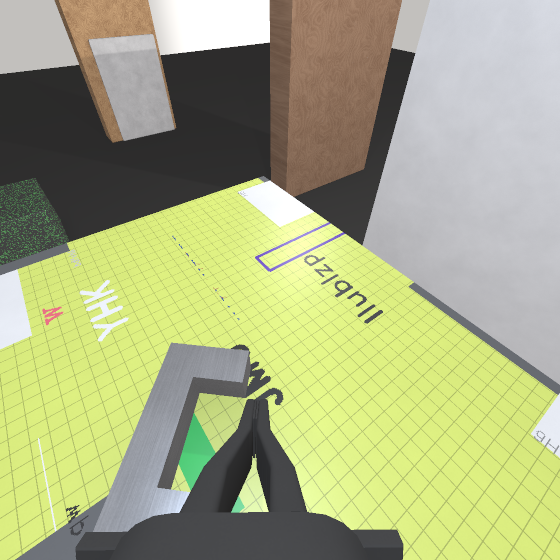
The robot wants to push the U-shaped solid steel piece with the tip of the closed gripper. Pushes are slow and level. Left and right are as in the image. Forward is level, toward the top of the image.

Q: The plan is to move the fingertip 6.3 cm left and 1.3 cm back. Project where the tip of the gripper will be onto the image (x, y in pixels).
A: (142, 441)

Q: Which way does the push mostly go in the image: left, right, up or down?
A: left

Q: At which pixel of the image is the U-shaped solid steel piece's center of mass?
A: (180, 432)

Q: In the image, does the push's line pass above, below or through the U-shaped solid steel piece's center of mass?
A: Through it

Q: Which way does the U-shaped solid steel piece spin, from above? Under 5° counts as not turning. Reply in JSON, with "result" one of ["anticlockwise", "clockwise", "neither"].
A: {"result": "neither"}
